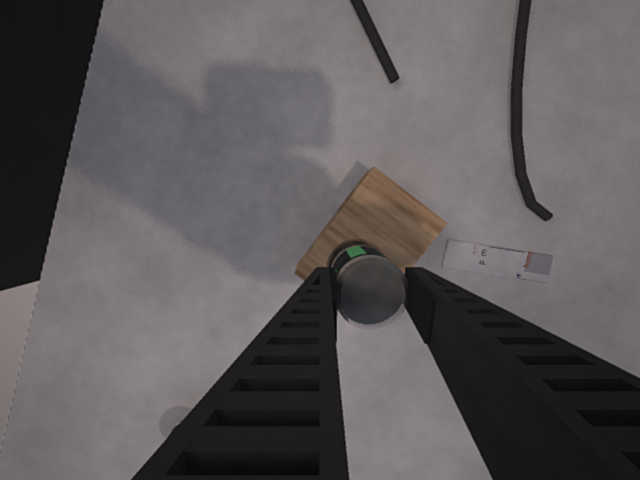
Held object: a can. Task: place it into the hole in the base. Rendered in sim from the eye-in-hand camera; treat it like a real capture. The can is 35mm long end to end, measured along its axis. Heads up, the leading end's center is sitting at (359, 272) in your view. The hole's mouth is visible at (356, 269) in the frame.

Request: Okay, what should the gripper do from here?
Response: It's lined up and straight, so slide it straight in.
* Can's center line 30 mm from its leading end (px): (370, 291)
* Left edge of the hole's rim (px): (328, 269)
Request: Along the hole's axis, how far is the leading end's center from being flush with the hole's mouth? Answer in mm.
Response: Hard to tell from nearly end-on: probably 6 to 22 mm. A side view would help.
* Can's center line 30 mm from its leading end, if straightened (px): (370, 291)
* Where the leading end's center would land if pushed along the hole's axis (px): (356, 269)
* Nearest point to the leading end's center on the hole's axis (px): (359, 272)
